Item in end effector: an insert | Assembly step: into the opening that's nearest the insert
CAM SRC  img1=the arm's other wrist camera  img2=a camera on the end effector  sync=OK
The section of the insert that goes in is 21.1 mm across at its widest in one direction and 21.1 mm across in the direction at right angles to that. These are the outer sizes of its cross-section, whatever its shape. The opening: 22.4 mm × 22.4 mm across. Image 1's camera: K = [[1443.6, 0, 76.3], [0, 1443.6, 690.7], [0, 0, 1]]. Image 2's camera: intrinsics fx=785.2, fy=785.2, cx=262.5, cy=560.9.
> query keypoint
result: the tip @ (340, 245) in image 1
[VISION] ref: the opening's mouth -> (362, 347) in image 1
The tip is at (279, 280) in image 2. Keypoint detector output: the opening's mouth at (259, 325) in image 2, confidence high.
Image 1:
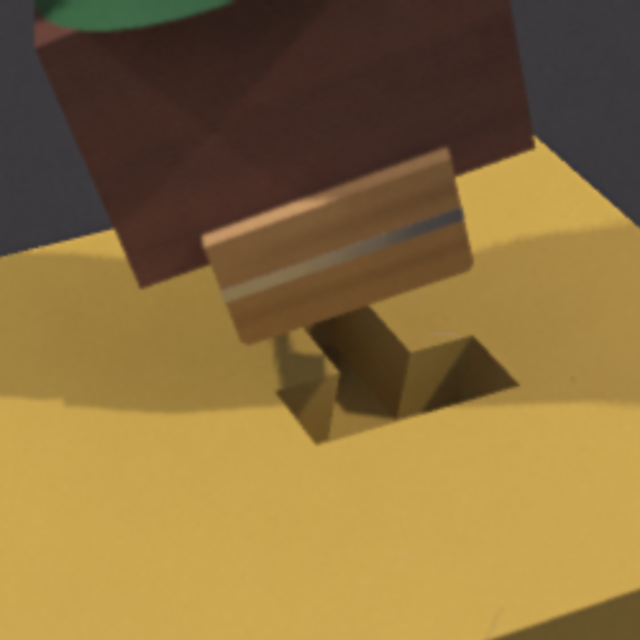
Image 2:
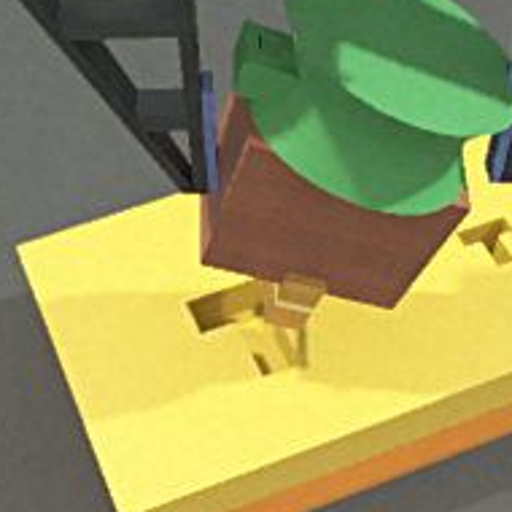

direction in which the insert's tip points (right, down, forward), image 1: [0.38, 0.59, 0.72]
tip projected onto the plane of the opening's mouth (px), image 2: (279, 324)
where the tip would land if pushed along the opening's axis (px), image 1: (324, 348)
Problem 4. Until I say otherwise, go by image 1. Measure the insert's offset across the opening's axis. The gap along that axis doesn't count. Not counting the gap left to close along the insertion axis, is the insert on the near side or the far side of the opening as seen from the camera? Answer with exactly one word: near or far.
near
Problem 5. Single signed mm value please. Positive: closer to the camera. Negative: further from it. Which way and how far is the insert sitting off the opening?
1.0
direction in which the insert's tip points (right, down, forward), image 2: [-0.35, 0.35, 0.87]
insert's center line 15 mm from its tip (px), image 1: (298, 104)
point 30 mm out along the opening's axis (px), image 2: (254, 201)
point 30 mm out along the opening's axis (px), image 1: (414, 56)
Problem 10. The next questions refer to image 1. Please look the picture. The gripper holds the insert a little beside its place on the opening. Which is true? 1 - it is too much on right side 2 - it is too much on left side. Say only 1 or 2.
2
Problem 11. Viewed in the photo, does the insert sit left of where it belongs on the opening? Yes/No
Yes
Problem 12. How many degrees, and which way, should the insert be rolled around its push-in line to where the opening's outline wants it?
21° counterclockwise.
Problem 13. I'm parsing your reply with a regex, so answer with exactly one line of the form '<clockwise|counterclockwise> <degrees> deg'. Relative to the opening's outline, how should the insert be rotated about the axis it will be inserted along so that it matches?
counterclockwise 21 deg
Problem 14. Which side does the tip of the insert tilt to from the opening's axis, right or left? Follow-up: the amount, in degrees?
21° right
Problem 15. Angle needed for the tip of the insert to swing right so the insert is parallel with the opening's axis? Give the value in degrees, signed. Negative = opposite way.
-21
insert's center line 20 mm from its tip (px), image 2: (325, 196)
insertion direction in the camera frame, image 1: [0.01, 0.63, 0.78]
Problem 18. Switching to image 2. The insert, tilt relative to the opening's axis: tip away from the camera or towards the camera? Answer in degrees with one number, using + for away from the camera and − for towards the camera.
1
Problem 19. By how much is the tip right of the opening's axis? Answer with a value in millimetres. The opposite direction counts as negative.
3.8
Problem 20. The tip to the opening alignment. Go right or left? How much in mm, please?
3.8 mm left
